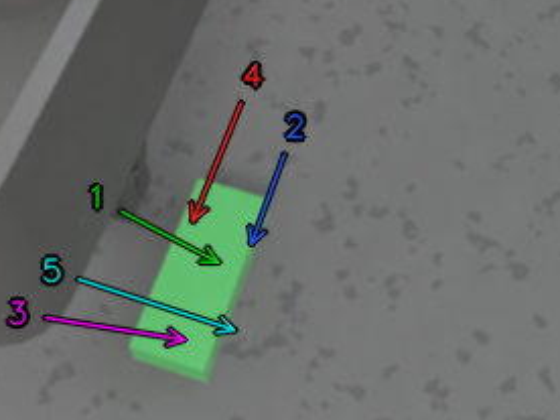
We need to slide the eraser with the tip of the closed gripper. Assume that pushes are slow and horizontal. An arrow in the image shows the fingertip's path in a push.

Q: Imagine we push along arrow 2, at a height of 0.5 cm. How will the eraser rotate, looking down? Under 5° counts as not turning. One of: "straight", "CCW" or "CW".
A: CW

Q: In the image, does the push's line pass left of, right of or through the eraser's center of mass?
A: Right of it

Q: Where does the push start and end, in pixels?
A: From (284, 154) to (251, 243)
